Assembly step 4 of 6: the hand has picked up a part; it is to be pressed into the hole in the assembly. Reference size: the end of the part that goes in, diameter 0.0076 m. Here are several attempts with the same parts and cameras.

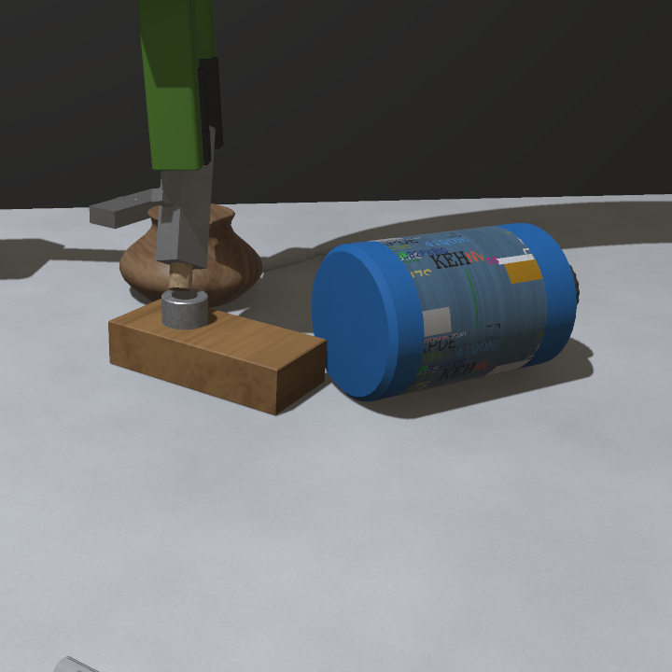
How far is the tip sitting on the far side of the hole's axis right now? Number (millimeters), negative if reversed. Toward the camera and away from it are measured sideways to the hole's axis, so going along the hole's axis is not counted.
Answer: 0
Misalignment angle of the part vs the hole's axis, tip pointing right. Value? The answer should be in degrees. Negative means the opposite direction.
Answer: -4
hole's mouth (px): (184, 295)

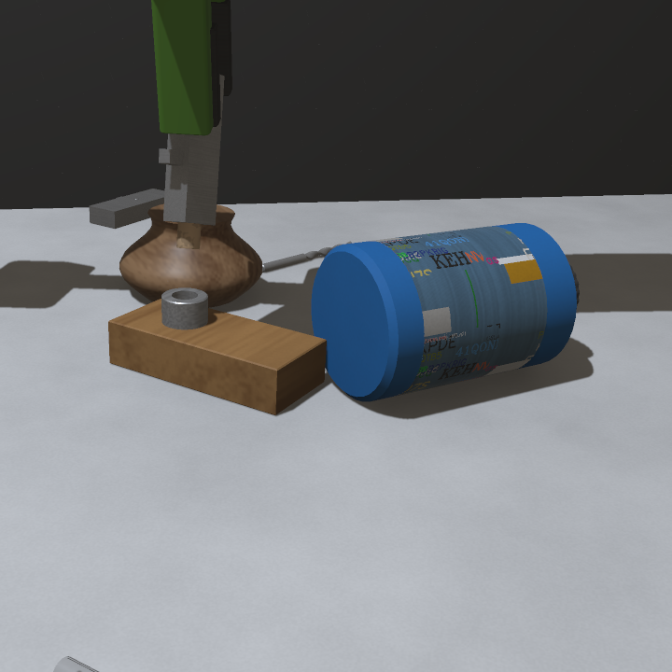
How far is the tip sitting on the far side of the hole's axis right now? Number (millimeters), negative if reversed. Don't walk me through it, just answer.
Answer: +2
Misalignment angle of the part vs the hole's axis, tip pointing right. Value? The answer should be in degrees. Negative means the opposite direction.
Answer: -4
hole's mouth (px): (184, 295)

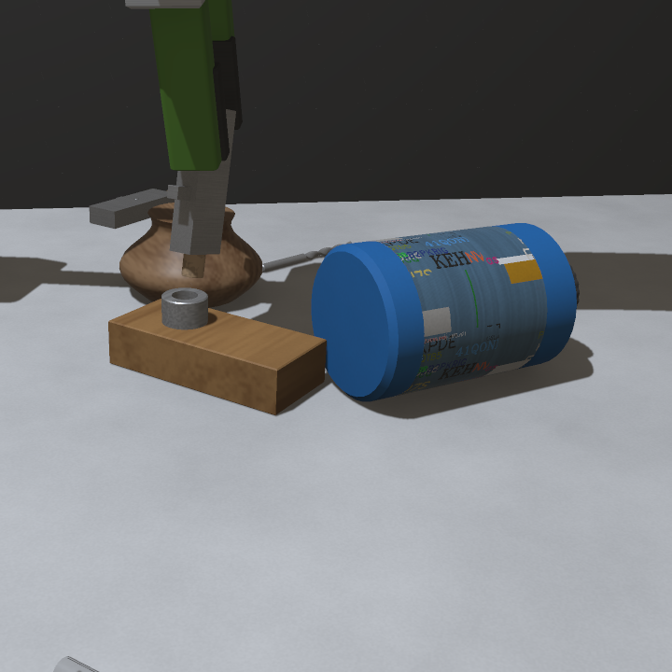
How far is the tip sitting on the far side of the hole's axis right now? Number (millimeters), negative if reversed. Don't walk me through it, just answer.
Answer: +13
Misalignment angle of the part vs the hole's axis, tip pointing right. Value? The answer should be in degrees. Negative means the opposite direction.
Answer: -6
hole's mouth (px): (184, 295)

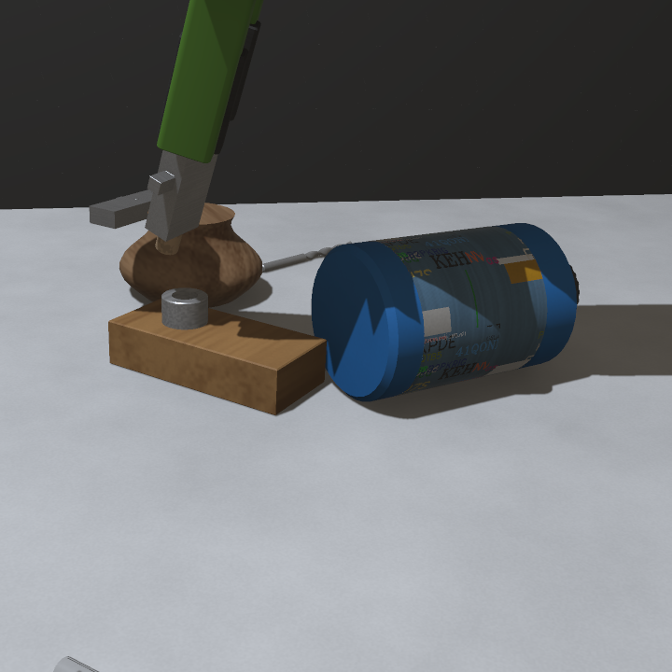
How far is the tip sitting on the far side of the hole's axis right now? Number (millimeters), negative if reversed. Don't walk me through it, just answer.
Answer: +1
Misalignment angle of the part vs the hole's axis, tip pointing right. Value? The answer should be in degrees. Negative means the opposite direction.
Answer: -13
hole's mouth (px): (184, 295)

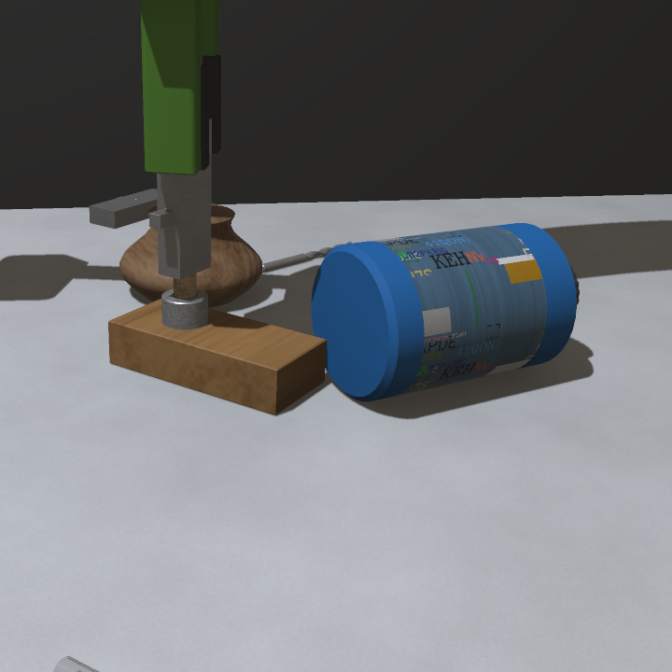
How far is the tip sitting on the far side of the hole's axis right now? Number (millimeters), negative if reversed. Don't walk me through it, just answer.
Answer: 0
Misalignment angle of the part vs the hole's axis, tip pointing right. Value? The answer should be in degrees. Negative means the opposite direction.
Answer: 0
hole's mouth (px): (184, 295)

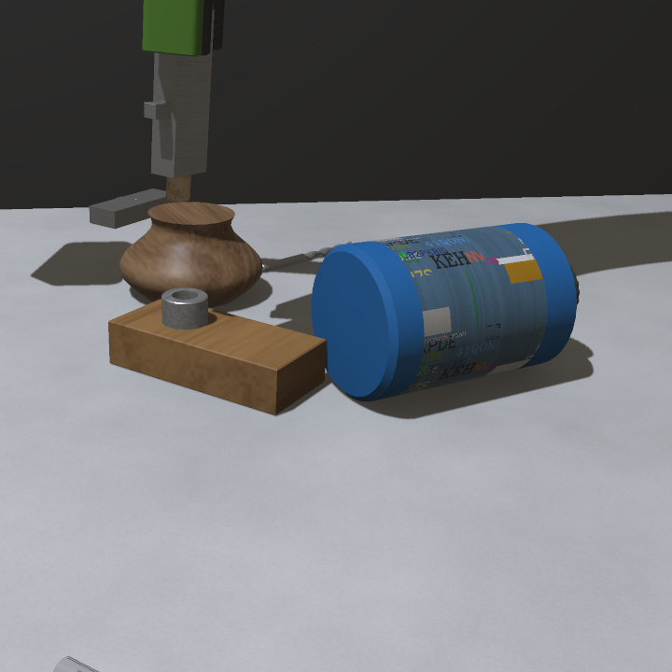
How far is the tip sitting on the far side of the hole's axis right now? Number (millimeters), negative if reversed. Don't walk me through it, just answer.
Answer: -3
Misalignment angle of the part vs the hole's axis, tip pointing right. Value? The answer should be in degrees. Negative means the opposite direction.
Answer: -3
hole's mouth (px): (184, 295)

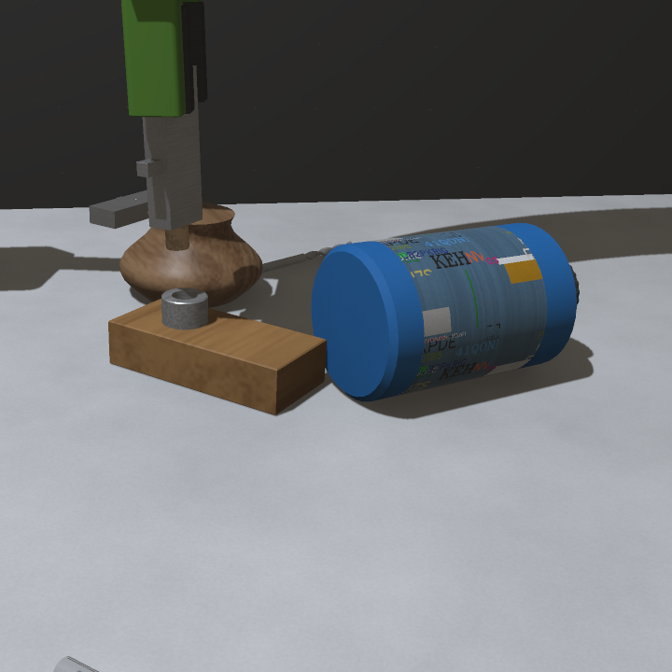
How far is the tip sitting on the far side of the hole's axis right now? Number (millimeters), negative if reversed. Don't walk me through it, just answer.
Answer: +2
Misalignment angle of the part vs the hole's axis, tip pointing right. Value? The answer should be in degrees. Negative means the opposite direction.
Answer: +2
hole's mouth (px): (184, 295)

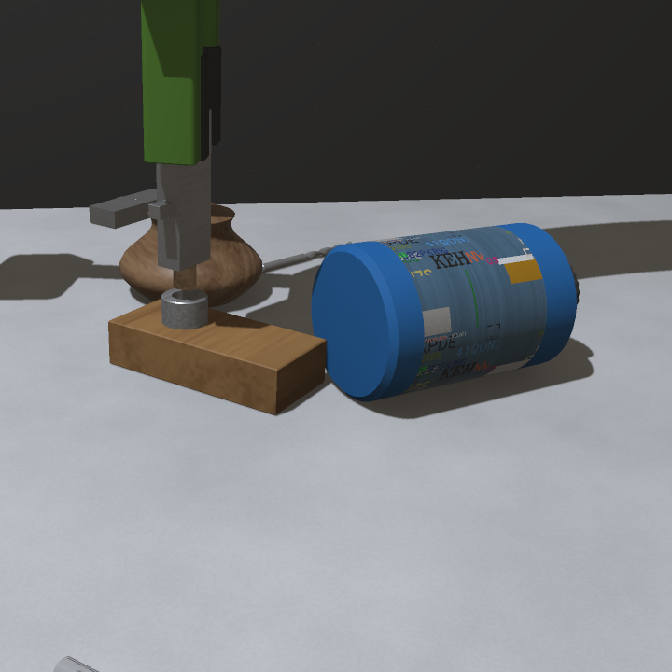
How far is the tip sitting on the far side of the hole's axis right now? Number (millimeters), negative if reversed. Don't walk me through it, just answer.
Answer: 0
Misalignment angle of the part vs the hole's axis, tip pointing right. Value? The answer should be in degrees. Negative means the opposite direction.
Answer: 0
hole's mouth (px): (184, 295)
